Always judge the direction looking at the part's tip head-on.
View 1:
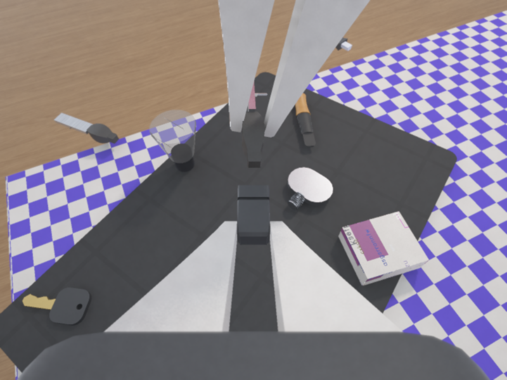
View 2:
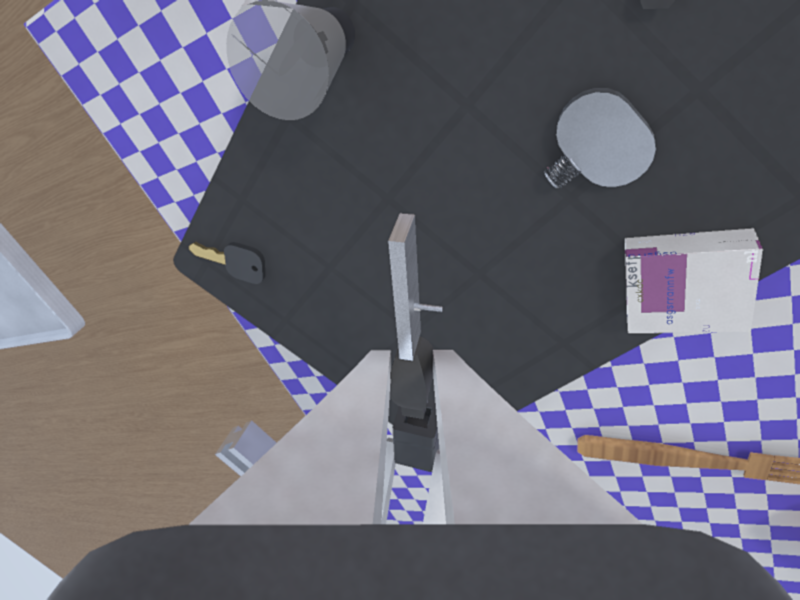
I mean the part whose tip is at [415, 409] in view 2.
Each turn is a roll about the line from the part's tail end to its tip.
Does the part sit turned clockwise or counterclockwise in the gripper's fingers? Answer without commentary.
Counterclockwise

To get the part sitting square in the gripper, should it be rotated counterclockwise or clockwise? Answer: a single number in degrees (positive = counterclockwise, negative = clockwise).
-13
